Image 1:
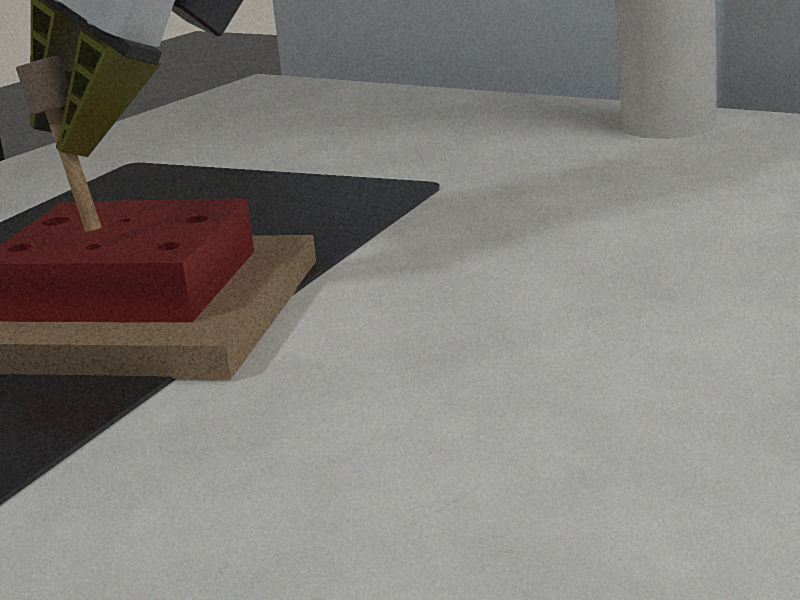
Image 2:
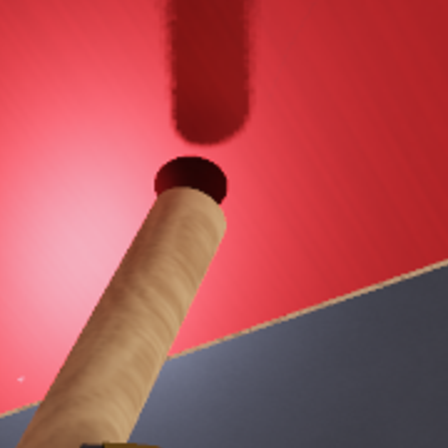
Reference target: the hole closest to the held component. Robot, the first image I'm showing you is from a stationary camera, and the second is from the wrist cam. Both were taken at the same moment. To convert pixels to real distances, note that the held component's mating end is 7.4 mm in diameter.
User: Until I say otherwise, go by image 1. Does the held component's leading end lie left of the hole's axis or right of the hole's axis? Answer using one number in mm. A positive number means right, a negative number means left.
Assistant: 2

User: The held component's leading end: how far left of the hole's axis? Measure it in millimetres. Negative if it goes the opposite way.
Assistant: -2

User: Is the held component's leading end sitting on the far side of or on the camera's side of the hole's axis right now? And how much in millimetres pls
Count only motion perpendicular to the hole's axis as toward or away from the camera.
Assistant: Far side, 1 mm

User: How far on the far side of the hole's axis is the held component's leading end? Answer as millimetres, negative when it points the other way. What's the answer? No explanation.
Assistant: 1

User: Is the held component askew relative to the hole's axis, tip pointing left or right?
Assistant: Right

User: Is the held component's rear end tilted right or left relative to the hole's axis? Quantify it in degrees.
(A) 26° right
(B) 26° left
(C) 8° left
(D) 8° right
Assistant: C

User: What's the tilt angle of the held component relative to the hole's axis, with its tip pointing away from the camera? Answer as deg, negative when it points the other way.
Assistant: -11

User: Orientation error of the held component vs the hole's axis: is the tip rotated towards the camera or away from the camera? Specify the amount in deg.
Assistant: Towards, 11°
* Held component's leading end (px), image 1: (93, 230)
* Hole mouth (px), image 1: (92, 247)
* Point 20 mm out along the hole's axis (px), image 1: (84, 205)
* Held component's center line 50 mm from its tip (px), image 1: (57, 122)
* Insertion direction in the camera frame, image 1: [0.09, 0.92, 0.38]
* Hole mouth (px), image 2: (190, 186)
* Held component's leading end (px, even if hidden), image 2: (190, 215)
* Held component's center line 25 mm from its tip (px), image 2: (98, 394)
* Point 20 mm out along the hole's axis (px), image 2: (176, 315)
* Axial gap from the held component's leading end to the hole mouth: 8 mm
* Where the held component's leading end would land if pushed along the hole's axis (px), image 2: (194, 171)
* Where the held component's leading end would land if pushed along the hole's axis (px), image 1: (96, 245)

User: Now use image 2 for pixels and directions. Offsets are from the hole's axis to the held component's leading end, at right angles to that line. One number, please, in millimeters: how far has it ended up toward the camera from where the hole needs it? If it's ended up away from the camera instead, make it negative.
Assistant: +2 mm

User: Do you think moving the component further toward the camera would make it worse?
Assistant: Yes

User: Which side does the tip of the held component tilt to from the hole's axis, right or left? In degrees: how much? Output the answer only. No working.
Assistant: Right, 14°

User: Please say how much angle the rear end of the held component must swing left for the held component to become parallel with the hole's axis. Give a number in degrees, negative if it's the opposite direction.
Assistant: -14
